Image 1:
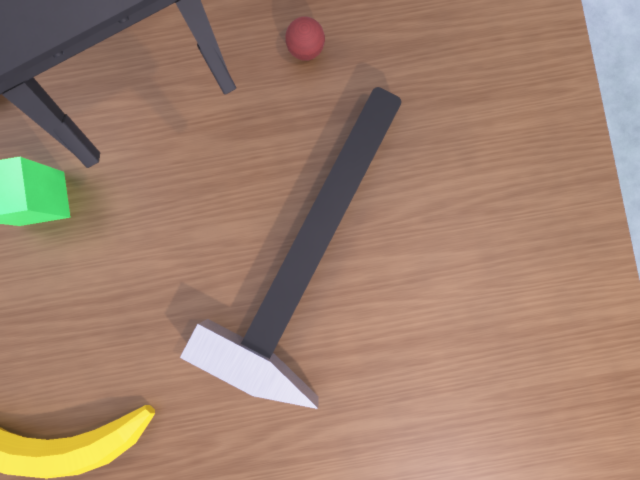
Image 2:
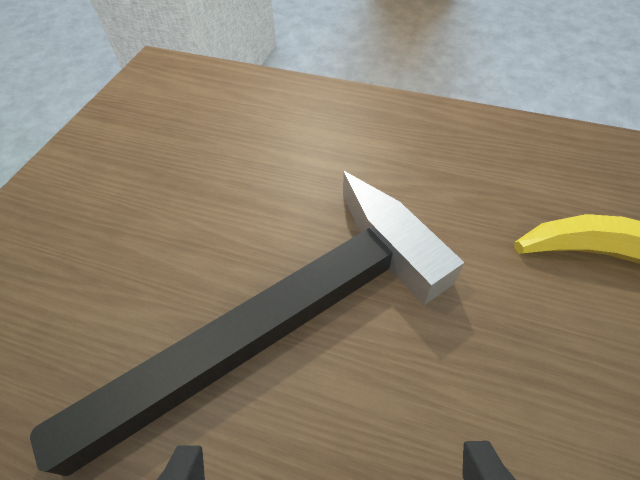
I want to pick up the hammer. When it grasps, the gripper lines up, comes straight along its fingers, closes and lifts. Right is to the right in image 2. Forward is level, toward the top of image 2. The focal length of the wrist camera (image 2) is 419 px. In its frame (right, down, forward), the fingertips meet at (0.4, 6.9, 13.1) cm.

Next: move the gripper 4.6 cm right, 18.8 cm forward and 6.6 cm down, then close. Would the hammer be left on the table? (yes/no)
yes
